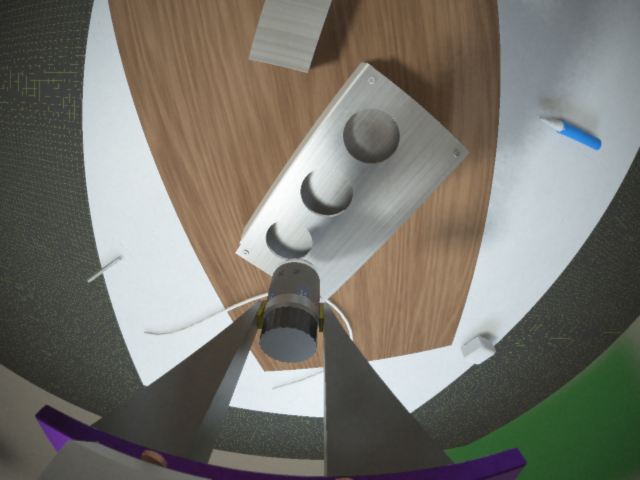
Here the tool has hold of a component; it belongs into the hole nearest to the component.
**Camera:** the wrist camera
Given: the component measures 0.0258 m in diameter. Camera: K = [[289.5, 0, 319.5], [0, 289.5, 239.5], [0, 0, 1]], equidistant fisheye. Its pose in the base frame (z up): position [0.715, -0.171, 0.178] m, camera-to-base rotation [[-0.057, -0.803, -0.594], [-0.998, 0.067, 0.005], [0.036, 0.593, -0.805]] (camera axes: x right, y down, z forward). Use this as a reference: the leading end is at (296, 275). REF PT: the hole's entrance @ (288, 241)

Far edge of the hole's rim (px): (282, 259)
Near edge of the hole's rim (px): (295, 221)
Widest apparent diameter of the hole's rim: 48 px
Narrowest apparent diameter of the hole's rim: 40 px
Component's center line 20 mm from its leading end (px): (293, 300)
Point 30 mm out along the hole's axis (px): (276, 270)
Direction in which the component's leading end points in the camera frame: [0.01, -0.51, 0.86]
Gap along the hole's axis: 24.4 mm
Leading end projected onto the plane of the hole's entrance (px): (303, 251)
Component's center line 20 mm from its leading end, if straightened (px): (289, 299)
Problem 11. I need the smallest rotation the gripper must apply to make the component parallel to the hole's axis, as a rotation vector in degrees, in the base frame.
[-6, 1, 1]
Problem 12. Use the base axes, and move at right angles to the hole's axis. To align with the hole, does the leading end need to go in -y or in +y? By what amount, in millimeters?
8.7 mm +y
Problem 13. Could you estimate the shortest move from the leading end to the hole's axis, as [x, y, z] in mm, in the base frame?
[7.1, 8.7, -2.1]
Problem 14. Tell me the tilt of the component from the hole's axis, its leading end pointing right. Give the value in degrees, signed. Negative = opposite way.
-6
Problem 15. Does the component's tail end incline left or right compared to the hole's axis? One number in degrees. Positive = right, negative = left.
6
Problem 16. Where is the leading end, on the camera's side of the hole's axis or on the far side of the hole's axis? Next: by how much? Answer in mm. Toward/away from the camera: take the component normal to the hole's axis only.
3.5 mm to the far side
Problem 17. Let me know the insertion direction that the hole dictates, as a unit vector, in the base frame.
[-0.11, -0.14, -0.98]
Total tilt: 6°
